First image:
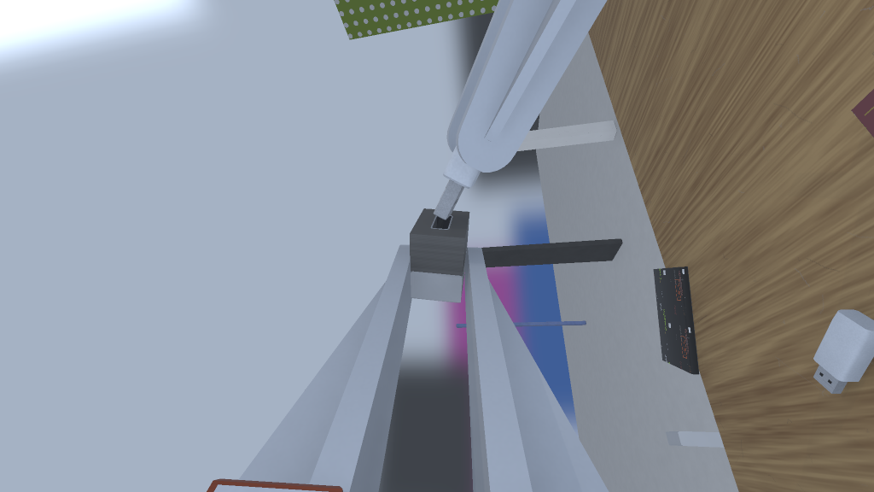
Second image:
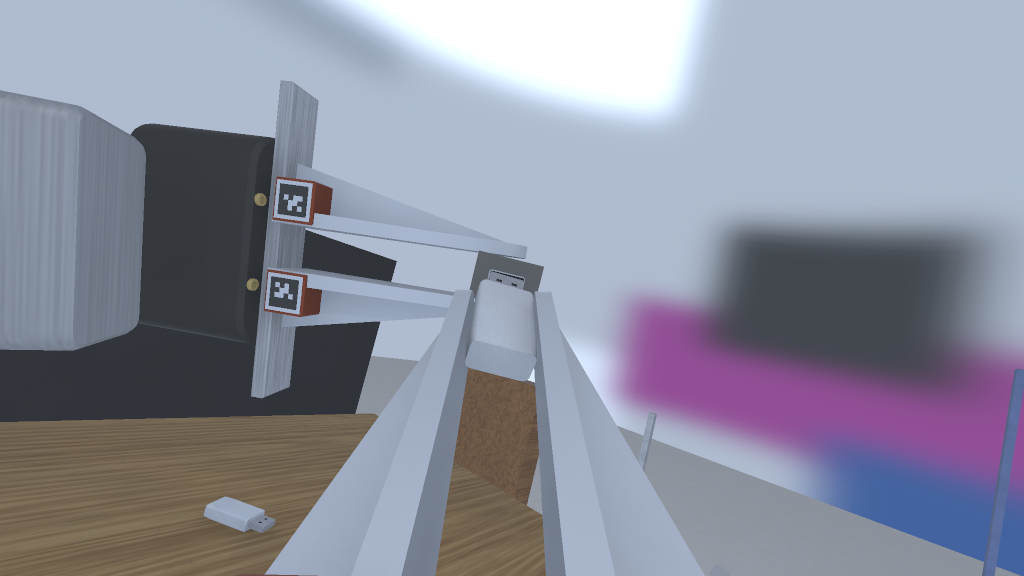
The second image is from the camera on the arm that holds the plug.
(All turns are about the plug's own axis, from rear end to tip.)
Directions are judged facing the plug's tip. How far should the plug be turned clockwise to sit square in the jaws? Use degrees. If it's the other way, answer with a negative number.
16
